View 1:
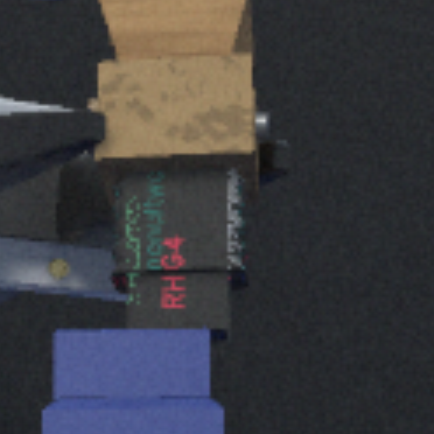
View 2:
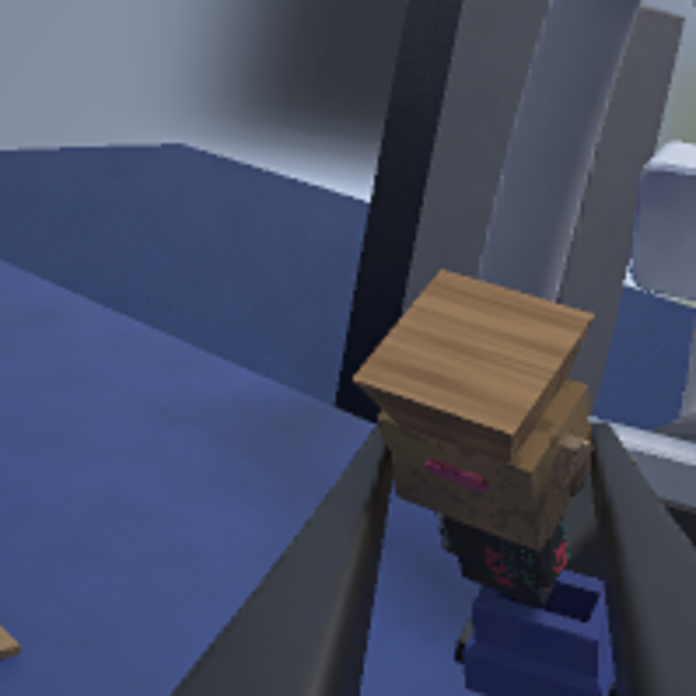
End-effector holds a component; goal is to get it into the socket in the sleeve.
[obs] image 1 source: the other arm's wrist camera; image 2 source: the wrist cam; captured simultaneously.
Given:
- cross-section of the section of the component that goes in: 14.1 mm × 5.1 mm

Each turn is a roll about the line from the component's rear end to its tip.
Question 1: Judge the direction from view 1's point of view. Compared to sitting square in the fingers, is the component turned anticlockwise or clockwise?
Anticlockwise
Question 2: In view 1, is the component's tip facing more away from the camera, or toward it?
Toward
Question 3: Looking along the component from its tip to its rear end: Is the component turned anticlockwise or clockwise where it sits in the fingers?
Anticlockwise
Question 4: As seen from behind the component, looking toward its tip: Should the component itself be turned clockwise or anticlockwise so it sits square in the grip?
Anticlockwise
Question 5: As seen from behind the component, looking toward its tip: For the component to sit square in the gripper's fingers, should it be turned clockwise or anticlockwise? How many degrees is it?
29° anticlockwise
